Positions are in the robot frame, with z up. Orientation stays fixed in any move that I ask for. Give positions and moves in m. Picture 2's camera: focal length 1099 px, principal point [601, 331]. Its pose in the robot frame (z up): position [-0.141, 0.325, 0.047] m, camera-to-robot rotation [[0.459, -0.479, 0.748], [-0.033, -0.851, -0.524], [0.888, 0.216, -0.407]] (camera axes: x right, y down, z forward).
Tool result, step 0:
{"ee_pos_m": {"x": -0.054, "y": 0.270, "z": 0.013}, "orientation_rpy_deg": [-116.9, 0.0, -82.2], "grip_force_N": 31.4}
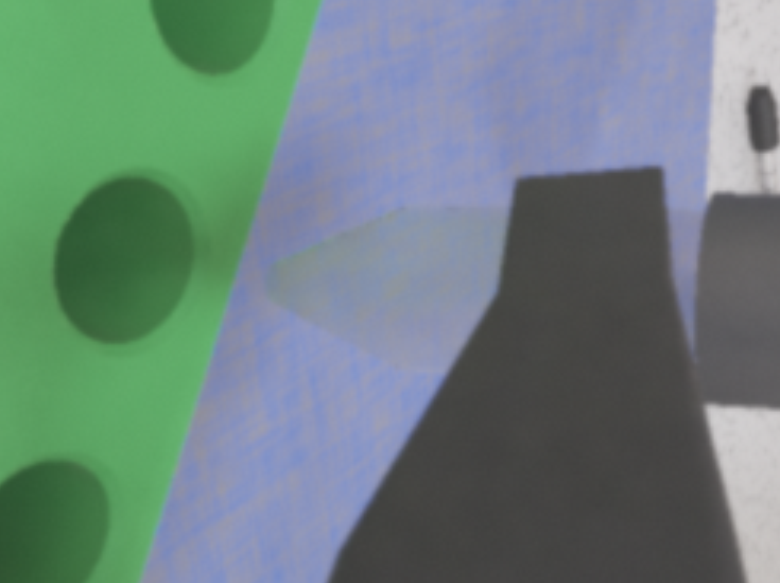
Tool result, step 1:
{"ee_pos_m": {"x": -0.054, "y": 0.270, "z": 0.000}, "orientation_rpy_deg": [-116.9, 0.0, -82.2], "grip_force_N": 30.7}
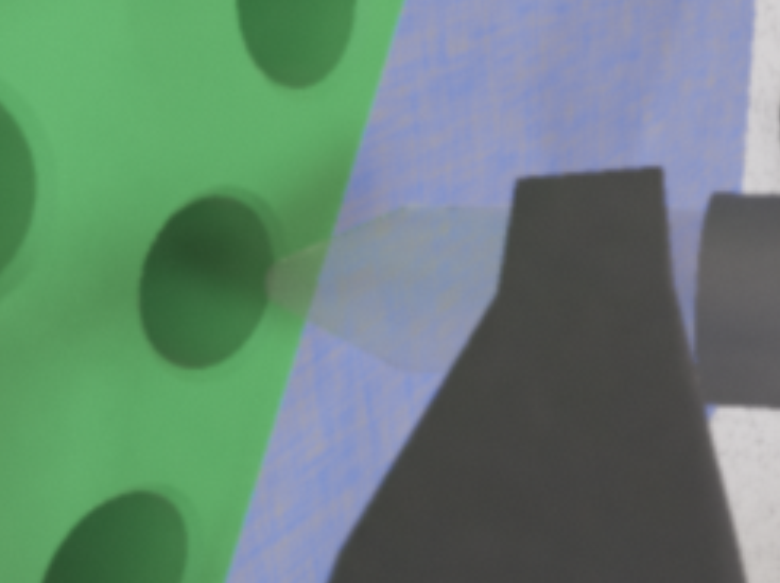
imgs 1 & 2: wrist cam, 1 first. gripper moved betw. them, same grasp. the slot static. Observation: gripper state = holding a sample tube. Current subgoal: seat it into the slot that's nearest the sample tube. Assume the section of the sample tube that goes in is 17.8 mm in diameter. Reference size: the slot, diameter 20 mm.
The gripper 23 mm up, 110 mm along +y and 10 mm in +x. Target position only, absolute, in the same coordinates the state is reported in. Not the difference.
{"x": -0.044, "y": 0.380, "z": 0.023}
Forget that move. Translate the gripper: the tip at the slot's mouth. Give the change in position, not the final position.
{"x": -0.002, "y": -0.001, "z": -0.007}
